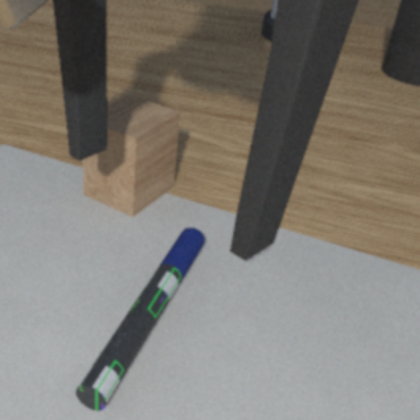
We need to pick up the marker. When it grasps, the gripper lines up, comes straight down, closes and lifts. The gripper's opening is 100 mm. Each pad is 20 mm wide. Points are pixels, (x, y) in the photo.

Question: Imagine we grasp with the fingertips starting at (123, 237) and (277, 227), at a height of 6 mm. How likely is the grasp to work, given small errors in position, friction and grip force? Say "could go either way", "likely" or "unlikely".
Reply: unlikely
